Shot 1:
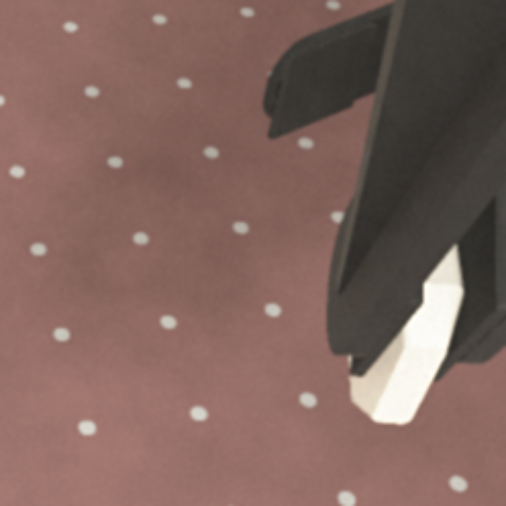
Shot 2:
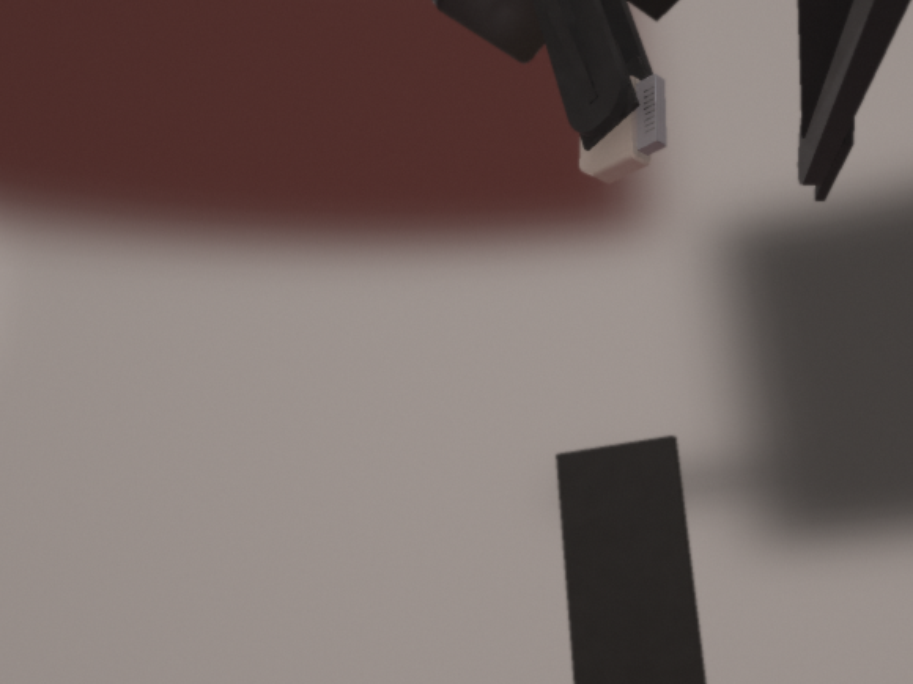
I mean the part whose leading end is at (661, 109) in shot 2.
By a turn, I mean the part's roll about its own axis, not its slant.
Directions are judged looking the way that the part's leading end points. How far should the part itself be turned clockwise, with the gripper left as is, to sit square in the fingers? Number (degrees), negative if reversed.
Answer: 0
